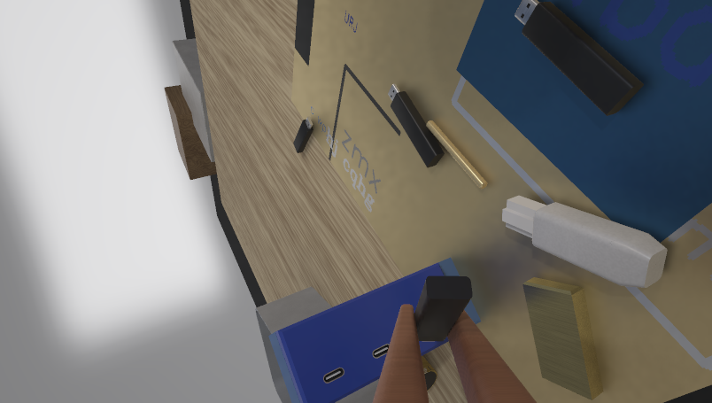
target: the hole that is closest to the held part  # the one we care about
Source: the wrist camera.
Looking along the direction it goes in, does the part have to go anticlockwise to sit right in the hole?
Yes
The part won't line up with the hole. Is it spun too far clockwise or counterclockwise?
It's spun 27° too far clockwise.
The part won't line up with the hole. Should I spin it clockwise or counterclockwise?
Spin it 27° counterclockwise.
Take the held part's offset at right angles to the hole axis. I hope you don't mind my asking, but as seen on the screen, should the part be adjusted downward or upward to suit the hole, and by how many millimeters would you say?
Downward, 2.5 mm
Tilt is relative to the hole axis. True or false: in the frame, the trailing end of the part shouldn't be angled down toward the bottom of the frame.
False
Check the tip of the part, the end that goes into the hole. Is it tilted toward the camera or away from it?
Away from it
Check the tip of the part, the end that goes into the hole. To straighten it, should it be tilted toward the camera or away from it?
Toward the camera
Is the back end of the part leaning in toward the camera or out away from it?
toward
